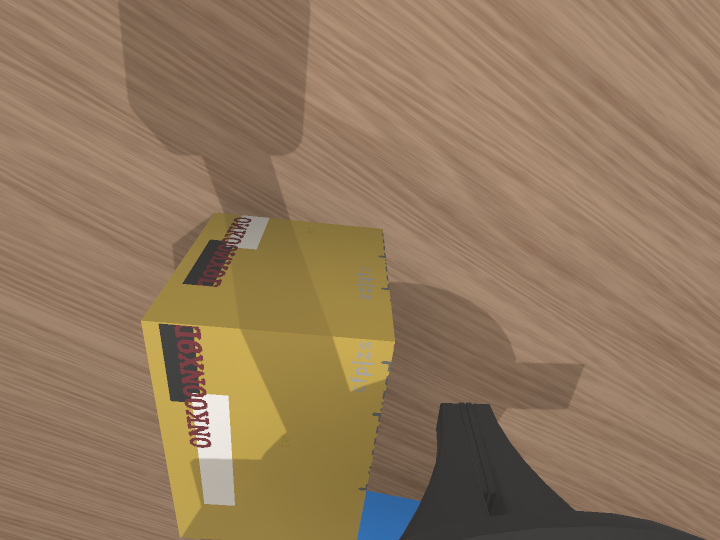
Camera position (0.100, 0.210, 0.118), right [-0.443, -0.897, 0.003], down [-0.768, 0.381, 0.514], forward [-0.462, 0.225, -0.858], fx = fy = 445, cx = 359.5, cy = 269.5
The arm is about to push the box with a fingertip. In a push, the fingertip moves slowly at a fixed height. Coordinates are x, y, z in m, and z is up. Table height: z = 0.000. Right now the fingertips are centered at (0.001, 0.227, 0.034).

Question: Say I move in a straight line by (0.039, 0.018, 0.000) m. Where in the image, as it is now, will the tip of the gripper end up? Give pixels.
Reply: (338, 337)

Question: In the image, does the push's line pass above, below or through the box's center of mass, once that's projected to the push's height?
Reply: Above it

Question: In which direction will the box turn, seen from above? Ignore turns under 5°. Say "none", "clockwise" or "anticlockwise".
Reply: anticlockwise

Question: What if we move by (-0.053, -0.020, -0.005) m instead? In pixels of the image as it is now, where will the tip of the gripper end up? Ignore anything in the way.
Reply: (571, 485)

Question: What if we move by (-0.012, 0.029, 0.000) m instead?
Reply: (383, 469)

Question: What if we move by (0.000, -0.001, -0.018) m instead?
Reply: (455, 367)

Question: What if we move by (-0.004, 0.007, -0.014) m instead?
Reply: (436, 393)

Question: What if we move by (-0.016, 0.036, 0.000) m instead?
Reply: (369, 482)
